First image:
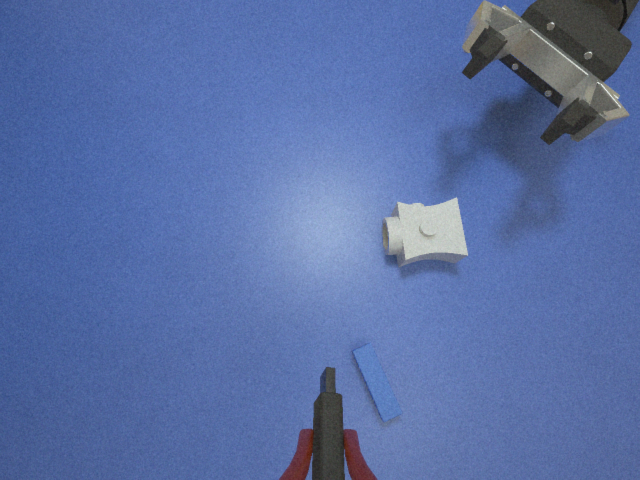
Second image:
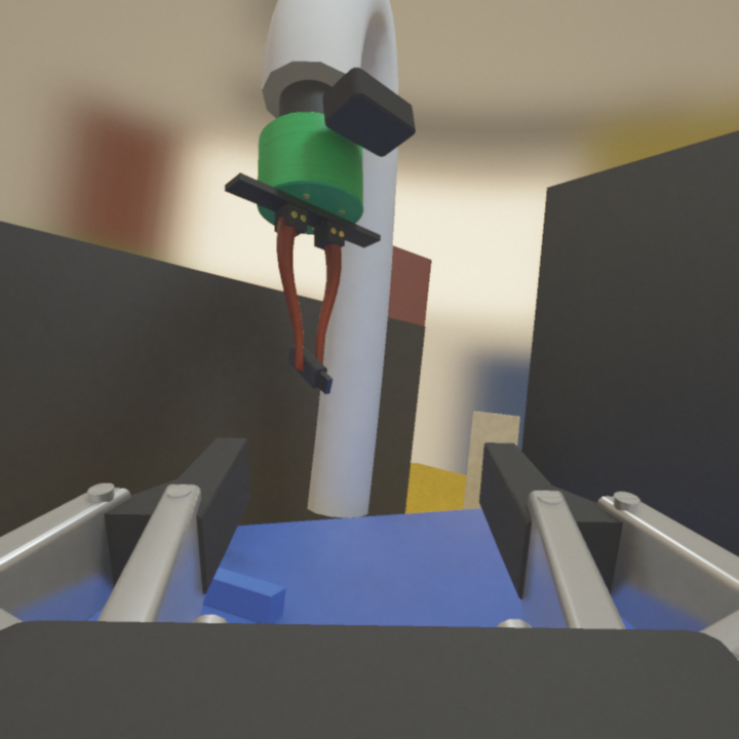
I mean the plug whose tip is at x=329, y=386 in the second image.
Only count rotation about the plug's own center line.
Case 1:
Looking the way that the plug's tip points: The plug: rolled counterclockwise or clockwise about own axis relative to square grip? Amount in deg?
clockwise, 14.7°
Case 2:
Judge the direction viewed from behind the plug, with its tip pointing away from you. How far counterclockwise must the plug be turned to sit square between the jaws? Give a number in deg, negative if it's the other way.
14.7
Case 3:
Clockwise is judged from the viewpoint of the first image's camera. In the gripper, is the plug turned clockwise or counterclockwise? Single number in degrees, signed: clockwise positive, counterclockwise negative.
14.7
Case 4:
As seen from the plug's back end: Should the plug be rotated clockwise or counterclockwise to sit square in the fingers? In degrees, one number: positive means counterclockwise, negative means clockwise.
14.7
